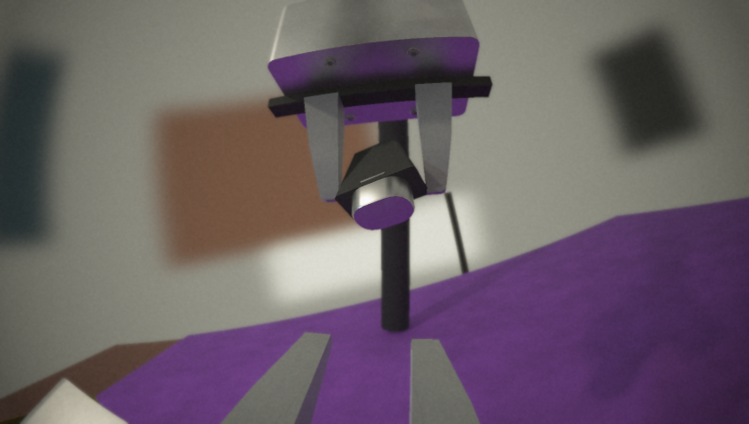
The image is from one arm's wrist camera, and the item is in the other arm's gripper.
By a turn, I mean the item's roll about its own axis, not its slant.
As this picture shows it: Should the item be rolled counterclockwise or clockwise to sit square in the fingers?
Clockwise
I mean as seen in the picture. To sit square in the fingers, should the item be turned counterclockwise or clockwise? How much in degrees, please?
19 degrees clockwise
